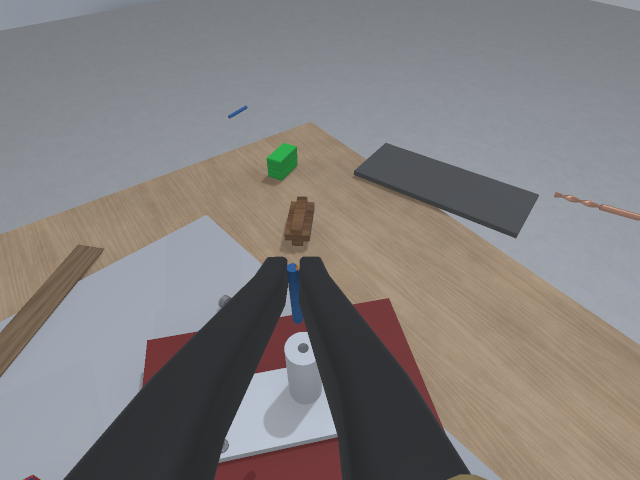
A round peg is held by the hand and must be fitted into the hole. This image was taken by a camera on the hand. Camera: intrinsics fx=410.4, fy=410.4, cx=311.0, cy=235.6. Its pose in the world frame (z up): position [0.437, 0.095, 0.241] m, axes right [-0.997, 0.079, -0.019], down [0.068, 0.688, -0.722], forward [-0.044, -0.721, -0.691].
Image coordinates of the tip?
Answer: [298, 319]

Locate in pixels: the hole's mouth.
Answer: [303, 348]

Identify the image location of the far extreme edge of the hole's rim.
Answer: [302, 343]

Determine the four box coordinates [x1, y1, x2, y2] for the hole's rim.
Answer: [297, 343, 308, 352]

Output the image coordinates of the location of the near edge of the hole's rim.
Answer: [303, 352]

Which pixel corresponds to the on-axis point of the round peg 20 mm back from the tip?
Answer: [294, 287]

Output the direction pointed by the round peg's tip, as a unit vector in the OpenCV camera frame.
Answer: [0.04, 0.72, 0.69]

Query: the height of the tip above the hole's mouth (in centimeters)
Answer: 3.4 cm

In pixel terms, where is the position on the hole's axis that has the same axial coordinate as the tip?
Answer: [300, 304]

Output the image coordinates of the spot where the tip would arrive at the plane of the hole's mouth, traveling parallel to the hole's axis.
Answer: [301, 362]

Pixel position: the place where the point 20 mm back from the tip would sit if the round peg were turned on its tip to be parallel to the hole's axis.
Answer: [295, 287]

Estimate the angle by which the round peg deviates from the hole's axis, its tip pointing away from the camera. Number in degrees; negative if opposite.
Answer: -0.1

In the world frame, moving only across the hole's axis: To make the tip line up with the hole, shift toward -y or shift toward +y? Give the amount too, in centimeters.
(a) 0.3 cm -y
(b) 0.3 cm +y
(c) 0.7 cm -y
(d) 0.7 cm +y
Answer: c

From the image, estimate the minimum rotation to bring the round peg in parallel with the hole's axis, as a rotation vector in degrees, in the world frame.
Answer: [0, -1, 0]

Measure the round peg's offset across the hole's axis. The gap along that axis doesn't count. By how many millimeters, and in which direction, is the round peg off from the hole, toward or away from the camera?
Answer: 7 mm toward the camera

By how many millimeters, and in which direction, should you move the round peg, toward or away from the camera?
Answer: 7 mm away from the camera

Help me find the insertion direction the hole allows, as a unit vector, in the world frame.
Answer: [0.00, 0.00, -1.00]

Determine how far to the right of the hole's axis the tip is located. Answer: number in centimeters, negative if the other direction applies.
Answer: -0.1

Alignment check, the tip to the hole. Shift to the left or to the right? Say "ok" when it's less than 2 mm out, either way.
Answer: ok

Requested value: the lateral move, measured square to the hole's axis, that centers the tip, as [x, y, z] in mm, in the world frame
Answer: [-1.4, -7.4, 0.0]
